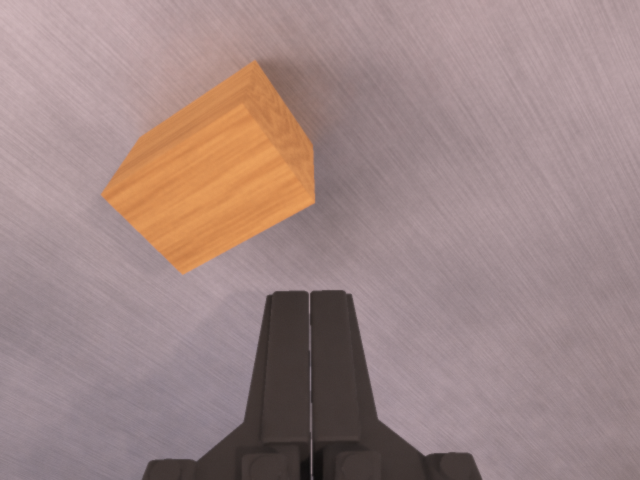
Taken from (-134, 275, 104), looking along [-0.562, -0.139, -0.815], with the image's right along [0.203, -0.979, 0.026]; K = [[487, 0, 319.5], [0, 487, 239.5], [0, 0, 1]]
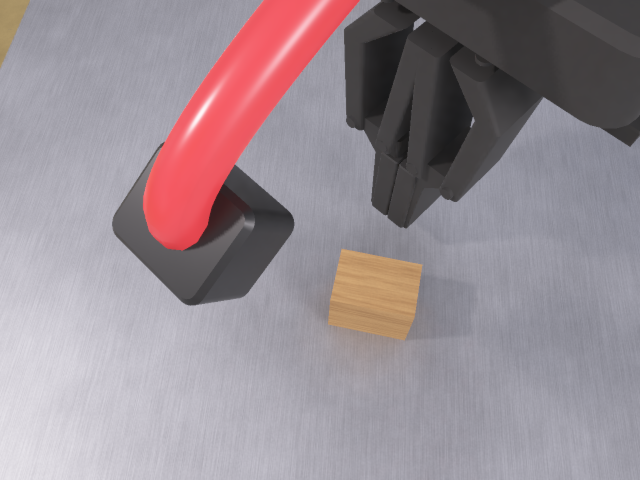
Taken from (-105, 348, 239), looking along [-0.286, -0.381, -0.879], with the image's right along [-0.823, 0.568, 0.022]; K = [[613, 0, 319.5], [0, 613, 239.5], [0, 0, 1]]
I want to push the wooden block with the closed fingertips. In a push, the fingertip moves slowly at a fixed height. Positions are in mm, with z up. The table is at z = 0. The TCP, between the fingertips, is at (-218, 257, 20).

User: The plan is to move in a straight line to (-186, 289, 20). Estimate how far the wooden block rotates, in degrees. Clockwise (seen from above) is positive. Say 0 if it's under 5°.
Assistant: 32
